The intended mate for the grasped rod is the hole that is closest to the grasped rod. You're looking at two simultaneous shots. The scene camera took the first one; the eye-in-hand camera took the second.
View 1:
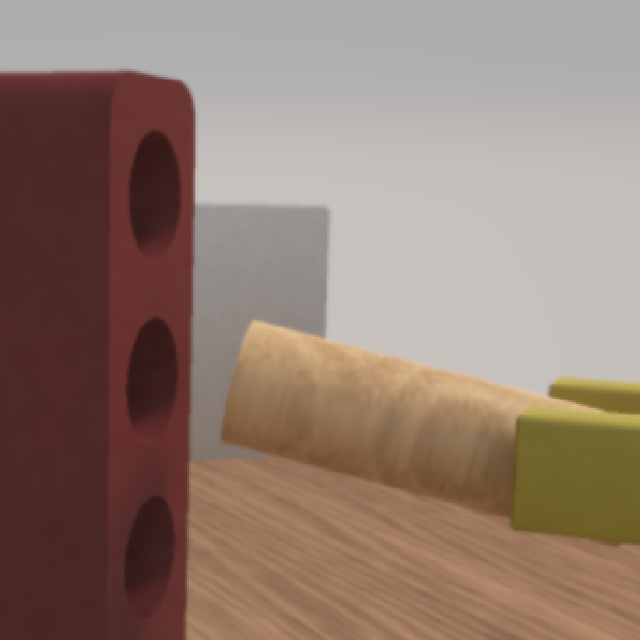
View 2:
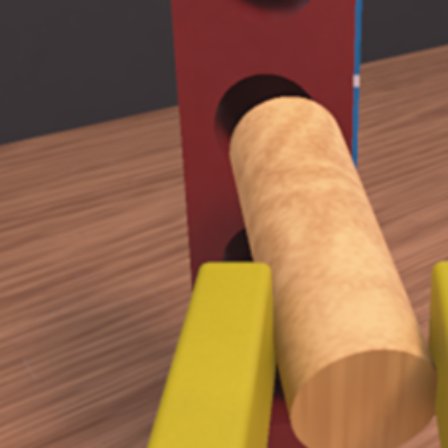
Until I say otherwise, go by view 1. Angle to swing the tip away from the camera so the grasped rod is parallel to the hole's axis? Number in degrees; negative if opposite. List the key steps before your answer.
If it were straight, the grasped rod would be seen about 70° from end-on
It's seen about 84° from end-on
Its tail end leans 84 - 70 = 14° farther from the camera, so its tip points closer to the camera
Answer: +14

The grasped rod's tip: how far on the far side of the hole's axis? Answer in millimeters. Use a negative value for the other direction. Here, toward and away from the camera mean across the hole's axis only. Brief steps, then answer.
View 1: tip at (238, 381), hole at (153, 380)
View 2: tip at (286, 149), hole at (267, 127)
Let g be the gap along the axis, d the offset away from view 1's camera, and s the offset downward in view 1
s ≈ -1.1 mm
In view 1 it looks 17.5 mm out along the axis: 0.92 g + 0.4 d = 17.5
In view 2 it looks 5.1 mm across the axis (right is positive): 1.0 d + 0.09 s = 5.1
Solving: g = 16.8 mm, d = 5.2 mm
Answer: +5.2

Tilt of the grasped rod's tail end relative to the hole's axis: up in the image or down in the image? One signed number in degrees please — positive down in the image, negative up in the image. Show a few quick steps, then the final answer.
Tip at (238, 381)
50 mm back along its center line: (476, 444)
If it were straight, that would be at (480, 399)
The difference has a component of 46.4 px down in the image
At about 5.06 px/mm, that's 46.4 / 5.06 = 9.2 mm
Its tail end leans asin(9.2 / 50) = 11° that way, so its tip points up in the image
Answer: +11

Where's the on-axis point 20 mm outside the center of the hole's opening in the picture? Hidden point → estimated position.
(243, 387)

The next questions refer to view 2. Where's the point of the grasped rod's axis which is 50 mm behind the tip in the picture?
(329, 286)

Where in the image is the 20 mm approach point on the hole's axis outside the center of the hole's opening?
(261, 154)

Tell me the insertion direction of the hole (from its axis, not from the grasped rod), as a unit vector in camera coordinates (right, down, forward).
[0.00, -0.50, 0.86]

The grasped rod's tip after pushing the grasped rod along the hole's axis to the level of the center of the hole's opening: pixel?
(289, 126)

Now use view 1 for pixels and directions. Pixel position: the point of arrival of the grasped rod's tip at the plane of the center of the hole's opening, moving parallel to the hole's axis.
(163, 376)
